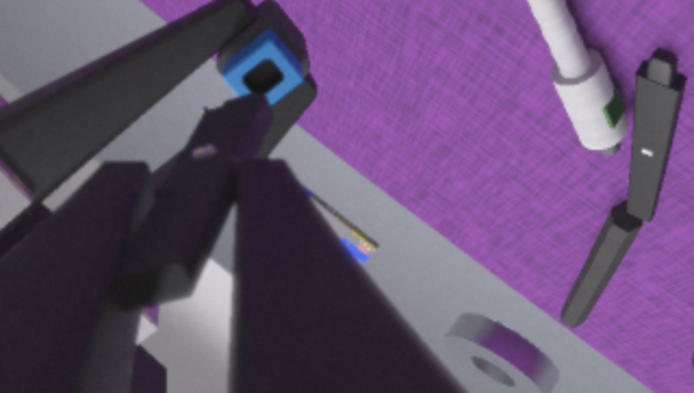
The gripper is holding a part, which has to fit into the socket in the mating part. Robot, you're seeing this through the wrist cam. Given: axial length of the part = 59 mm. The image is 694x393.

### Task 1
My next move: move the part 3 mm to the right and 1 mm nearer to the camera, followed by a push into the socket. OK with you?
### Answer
Not yet. Swing the part's back end 6.6 degrees to the right and 4.6 degrees further from the camera, pivoting on its leading end. Roll it 19.9 degrees anticlockwise, as seen from its back end. Then make that move, and guide it straight in.
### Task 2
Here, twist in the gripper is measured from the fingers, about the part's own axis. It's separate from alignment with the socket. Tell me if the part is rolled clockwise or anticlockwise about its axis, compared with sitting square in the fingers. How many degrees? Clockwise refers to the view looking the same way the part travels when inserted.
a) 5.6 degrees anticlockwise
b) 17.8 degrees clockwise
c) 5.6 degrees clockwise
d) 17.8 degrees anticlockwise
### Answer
d
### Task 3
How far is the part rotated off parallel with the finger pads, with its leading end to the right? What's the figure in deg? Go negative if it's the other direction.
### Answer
6.7
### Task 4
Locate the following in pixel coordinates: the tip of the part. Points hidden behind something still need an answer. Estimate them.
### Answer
(243, 106)
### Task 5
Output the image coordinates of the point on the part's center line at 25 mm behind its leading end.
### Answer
(216, 159)
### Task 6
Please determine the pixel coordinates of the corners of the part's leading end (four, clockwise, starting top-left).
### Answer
(228, 101), (253, 93), (259, 111), (234, 119)
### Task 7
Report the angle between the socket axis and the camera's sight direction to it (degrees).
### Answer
17.6
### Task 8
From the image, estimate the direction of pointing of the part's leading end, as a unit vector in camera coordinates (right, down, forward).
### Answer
[0.02, -0.21, 0.98]
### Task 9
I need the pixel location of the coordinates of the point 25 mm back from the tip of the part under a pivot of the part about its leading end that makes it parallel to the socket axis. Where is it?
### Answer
(239, 175)
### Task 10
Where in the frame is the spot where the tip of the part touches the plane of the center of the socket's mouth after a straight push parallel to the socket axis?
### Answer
(245, 83)
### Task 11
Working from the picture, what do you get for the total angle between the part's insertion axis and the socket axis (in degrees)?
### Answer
8.0
